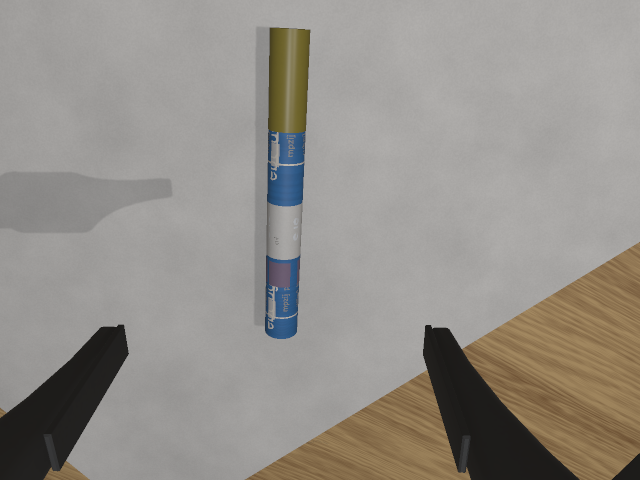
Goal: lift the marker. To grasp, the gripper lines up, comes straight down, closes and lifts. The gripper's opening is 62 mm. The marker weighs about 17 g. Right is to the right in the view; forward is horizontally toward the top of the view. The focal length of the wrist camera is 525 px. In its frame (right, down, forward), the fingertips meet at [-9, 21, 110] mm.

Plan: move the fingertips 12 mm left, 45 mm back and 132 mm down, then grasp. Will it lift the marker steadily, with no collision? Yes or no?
Yes

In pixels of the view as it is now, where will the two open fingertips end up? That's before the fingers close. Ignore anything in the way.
[212, 264] and [342, 264]

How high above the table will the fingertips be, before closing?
8 mm

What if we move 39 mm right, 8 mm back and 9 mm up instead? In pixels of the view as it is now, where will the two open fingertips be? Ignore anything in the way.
[315, 397] and [627, 398]

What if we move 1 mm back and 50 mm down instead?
[185, 246] and [393, 246]
